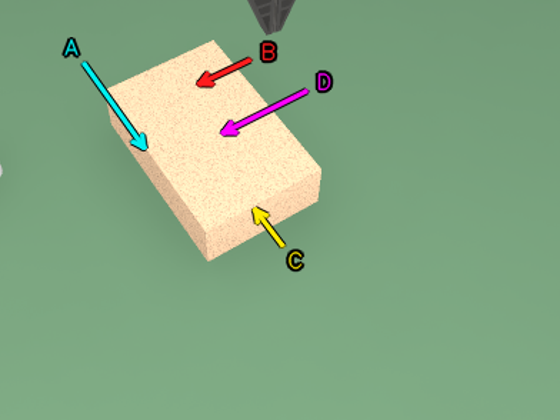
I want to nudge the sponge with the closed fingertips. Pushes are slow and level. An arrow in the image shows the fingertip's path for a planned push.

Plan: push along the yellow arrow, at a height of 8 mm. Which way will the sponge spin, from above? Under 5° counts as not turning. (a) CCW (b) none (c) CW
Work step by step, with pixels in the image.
The push goes from (282, 245) to (255, 209).
In the image, it goes mostly up.
The center of mass is at (210, 145). Projected to the push's height, it's at (211, 153).
The push's line passes through the center of mass.
Pushing up, through the center of mass, slides it with almost no turn.
Answer: b
